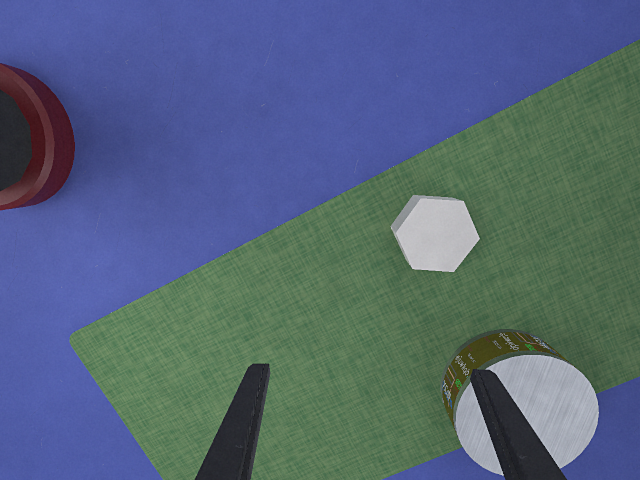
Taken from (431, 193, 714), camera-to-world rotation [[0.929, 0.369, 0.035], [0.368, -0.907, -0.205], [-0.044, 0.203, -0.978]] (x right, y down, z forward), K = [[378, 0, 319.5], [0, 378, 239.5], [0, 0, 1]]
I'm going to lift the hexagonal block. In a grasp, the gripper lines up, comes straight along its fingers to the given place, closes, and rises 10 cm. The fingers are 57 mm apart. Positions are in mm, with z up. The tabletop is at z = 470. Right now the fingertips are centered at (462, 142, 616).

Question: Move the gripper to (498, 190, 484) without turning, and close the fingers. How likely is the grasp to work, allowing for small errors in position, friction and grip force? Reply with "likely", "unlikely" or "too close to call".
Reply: too close to call

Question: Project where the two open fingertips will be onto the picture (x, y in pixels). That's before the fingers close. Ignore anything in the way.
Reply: (391, 207) and (486, 208)

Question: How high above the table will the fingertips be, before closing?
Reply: 14 mm

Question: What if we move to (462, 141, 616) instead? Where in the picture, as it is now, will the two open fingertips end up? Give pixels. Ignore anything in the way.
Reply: (268, 370) and (469, 375)

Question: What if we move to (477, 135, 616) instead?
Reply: (311, 407) and (509, 413)

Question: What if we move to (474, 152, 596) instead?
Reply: (324, 325) and (498, 328)

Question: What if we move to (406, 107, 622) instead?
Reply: (40, 413) and (238, 420)

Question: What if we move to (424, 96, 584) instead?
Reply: (153, 387) and (298, 392)

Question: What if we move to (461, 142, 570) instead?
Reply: (288, 307) and (430, 310)

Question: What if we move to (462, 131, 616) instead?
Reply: (257, 398) and (454, 404)
